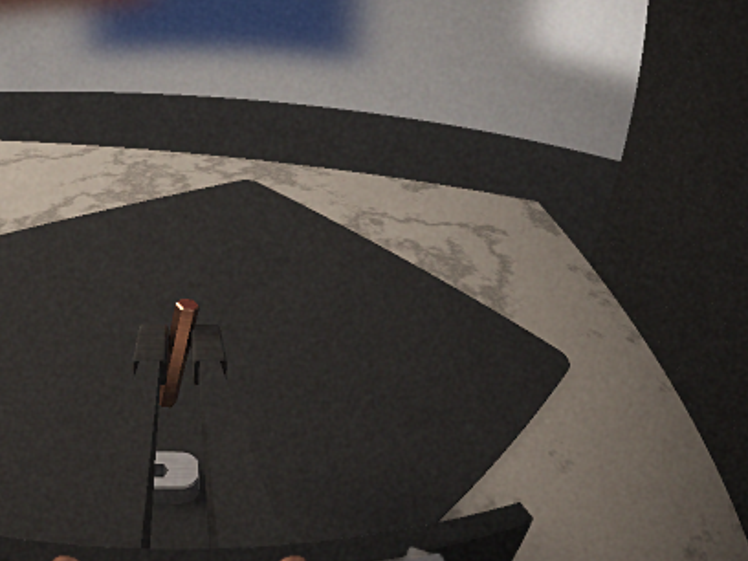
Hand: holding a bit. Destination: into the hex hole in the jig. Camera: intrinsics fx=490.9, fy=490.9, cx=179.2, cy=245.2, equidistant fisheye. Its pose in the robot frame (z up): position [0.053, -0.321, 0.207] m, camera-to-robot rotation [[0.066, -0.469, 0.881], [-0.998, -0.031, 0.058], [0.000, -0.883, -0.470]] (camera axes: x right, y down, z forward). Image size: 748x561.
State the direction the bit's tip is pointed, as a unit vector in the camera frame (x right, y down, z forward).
[-0.18, 0.89, 0.42]
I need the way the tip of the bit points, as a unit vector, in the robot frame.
[-0.05, 0.17, -0.98]
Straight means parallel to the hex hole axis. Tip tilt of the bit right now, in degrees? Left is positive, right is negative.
+10°
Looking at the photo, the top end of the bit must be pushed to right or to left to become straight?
left
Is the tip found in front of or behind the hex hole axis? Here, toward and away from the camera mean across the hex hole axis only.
Behind
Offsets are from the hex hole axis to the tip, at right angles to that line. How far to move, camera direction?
2 mm toward the camera.
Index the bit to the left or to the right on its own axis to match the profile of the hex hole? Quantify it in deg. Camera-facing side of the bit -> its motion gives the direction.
Hard to tell from this view: somewhere between 4 degrees left and 26 degrees right. A closer look or another angle would help.
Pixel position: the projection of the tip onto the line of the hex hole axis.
(155, 405)
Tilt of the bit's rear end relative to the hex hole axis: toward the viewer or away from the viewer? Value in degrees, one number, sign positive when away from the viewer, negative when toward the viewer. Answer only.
2
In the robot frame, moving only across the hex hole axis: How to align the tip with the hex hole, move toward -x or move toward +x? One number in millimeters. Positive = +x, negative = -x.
-3
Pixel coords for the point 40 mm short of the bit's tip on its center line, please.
(183, 322)
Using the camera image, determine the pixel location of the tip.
(165, 401)
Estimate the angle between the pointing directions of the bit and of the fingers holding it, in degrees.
77 degrees
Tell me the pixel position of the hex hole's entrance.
(158, 470)
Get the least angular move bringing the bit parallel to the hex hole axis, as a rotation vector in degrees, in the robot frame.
[-10, -3, 0]
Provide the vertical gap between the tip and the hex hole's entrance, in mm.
45 mm
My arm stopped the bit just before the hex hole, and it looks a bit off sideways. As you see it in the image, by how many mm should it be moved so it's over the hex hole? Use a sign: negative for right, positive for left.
+4 mm
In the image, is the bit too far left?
No
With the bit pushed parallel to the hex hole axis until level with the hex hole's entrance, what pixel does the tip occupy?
(167, 466)
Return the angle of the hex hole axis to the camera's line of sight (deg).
36 degrees
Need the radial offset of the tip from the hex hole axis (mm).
5 mm
